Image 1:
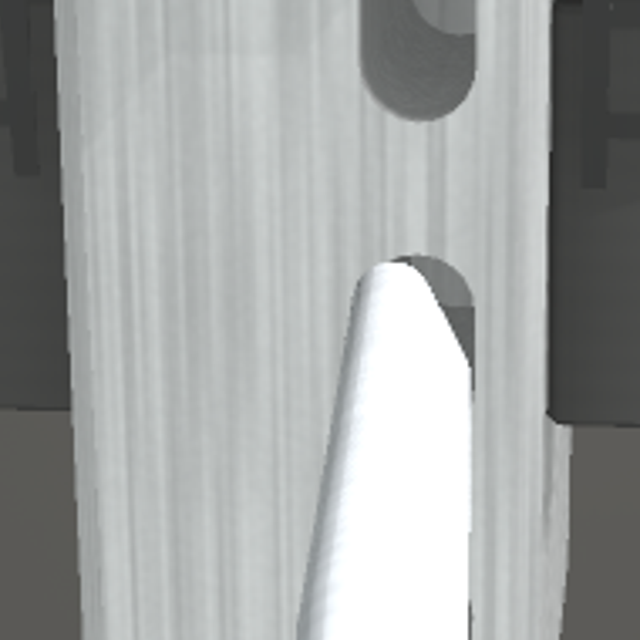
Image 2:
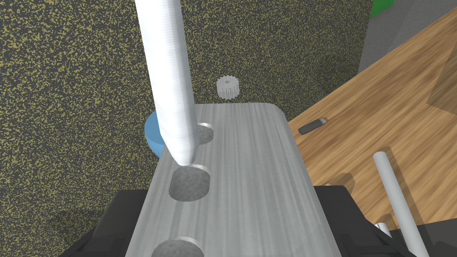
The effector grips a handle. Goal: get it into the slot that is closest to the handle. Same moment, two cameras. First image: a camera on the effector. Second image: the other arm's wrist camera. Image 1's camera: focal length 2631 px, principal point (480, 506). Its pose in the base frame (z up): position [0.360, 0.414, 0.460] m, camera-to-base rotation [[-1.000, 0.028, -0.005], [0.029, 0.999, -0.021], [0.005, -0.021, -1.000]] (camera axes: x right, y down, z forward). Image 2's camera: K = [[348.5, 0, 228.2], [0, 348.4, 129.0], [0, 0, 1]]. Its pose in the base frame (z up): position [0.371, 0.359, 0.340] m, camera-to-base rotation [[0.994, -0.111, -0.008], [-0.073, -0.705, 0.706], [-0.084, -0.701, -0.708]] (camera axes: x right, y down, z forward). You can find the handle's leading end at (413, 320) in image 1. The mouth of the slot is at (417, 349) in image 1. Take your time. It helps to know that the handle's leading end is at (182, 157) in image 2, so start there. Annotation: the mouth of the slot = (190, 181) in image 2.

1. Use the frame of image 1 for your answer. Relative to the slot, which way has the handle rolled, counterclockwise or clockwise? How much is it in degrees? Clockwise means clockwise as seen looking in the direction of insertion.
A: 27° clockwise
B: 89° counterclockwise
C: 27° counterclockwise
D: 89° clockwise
C

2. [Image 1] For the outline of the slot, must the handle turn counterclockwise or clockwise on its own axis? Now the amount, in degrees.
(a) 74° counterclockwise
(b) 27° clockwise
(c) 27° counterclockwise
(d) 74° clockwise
b

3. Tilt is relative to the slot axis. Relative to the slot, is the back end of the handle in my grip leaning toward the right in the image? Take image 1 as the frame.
Yes

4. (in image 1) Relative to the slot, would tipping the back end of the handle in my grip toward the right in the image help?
No

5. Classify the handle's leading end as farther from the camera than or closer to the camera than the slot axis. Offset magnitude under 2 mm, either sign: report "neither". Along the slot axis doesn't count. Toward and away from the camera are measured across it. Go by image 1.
closer

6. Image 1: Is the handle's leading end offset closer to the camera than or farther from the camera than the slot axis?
closer
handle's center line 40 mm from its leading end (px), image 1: (395, 538)
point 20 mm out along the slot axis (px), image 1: (386, 442)
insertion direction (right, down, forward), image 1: [0.07, -0.33, 0.94]
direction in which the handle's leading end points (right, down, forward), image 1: [0.00, -0.33, 0.94]
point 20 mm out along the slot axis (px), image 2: (182, 80)
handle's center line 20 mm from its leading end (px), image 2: (163, 39)
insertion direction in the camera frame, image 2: [0.02, 0.91, 0.42]
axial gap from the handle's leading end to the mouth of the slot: 7.5 mm
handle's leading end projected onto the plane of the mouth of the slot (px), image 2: (186, 193)
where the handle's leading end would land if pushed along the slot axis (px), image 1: (423, 290)
